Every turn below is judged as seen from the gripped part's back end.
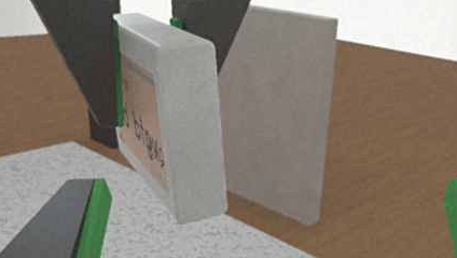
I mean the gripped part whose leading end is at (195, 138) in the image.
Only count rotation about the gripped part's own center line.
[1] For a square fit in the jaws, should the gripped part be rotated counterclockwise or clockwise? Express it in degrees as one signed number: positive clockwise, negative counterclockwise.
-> -5.3
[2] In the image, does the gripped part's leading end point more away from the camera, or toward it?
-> Toward
